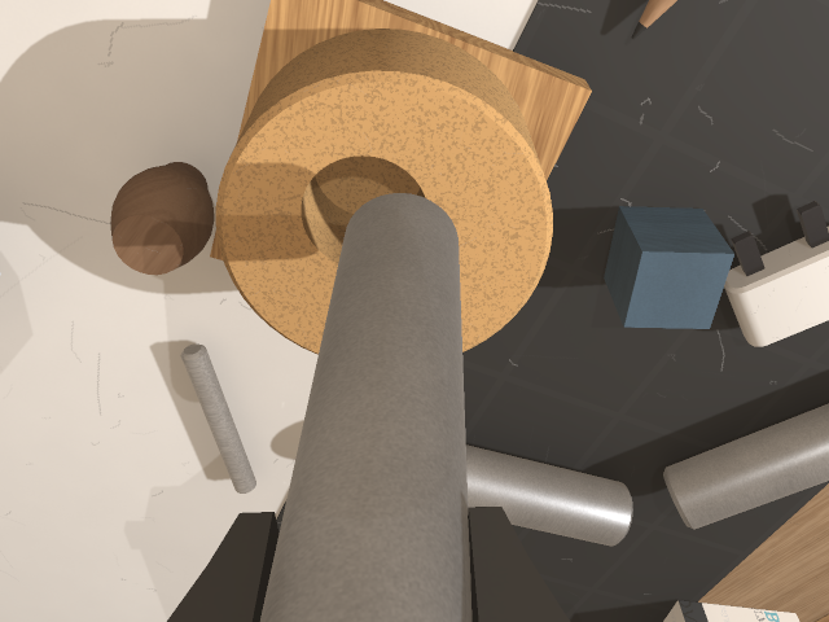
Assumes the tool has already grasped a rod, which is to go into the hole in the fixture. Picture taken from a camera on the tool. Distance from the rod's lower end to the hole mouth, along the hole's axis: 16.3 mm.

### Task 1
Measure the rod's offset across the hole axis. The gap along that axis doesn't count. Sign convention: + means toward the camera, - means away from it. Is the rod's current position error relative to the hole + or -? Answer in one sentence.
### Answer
The error is +.
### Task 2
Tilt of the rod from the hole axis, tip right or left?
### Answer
Right
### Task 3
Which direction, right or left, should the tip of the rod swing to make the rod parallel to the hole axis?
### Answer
Left
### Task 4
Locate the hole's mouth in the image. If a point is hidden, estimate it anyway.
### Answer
(364, 215)
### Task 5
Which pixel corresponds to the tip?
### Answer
(401, 240)
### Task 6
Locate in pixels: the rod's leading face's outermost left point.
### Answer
(353, 237)
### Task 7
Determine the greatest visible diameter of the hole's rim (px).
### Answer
127 px
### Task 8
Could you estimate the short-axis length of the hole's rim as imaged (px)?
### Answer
112 px
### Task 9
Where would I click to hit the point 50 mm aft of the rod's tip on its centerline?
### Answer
(389, 375)
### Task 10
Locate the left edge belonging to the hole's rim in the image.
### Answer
(301, 211)
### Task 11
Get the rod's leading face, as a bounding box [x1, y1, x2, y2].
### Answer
[353, 197, 450, 281]
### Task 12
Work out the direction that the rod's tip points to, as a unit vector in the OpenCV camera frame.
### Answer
[0.02, -0.58, 0.81]
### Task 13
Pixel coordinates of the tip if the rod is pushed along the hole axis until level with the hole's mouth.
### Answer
(402, 209)
